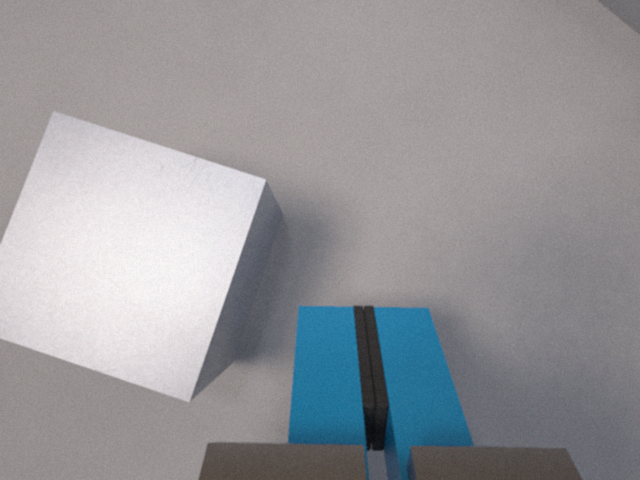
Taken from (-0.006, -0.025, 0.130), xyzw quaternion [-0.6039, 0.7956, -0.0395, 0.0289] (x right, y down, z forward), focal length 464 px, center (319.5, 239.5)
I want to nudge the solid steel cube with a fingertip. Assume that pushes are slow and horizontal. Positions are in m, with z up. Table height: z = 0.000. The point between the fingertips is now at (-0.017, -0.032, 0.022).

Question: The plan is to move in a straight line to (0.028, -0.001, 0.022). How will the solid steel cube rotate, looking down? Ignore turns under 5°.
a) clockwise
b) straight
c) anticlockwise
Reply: c

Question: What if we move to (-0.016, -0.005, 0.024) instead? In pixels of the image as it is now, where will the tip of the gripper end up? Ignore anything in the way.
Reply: (249, 355)

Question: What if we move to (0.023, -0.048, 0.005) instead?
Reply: (373, 161)

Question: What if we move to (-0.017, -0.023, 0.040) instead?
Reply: (327, 346)
